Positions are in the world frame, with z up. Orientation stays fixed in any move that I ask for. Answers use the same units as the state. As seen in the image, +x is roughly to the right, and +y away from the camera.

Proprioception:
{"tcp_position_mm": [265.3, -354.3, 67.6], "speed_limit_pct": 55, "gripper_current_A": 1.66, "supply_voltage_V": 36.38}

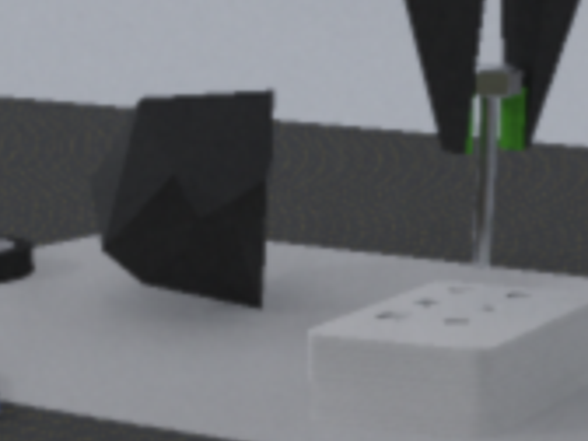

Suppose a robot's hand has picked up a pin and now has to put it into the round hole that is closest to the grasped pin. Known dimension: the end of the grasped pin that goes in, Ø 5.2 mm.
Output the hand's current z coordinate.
67.6 mm

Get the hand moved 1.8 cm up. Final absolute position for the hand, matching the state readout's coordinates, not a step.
[265.3, -354.3, 85.6]
